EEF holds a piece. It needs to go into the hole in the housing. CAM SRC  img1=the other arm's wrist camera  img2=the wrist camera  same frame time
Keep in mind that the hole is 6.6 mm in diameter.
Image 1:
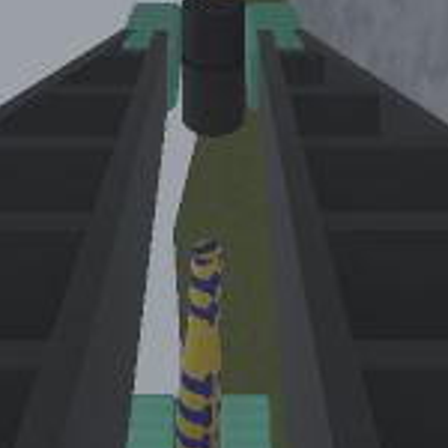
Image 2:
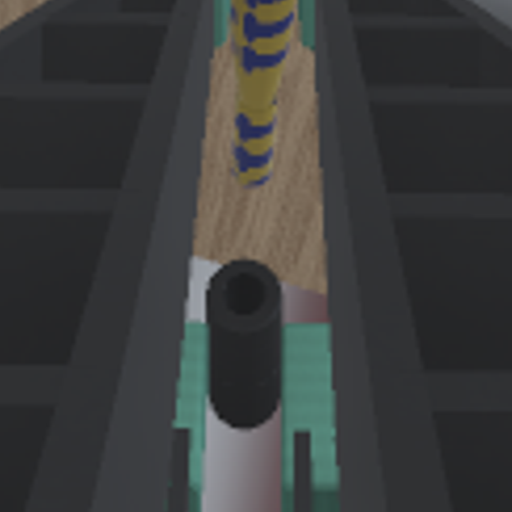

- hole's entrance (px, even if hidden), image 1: [213, 120]
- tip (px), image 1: [207, 249]
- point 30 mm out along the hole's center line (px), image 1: [213, 269]
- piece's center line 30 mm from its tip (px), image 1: [199, 393]
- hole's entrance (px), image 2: [244, 292]
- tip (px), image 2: [251, 170]
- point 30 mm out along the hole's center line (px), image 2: [243, 151]
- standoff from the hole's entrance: 0.0260 m
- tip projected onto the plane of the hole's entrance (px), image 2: [252, 292]
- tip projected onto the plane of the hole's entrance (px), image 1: [207, 120]
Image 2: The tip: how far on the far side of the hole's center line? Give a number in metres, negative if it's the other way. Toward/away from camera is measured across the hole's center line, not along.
+0.0001
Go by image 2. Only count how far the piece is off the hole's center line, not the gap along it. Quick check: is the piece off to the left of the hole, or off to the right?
It's off to the right.
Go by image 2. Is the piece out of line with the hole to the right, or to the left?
right
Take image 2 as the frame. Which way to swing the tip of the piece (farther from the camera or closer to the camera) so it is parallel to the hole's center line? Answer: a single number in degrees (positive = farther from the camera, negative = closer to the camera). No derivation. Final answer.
0
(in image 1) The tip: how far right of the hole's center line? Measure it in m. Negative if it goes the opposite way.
-0.0012
